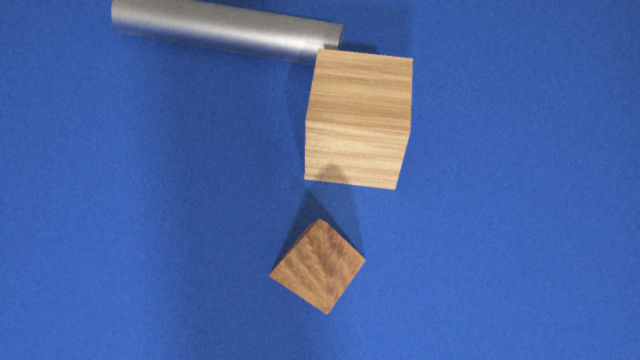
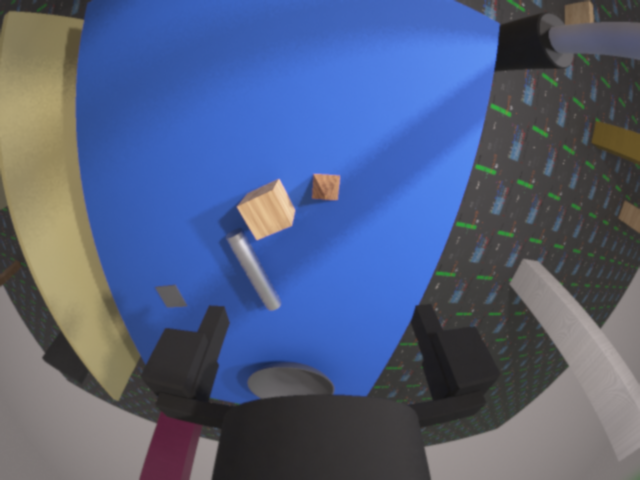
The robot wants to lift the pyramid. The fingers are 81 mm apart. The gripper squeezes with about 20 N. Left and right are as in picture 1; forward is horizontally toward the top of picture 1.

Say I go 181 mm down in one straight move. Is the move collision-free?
Yes
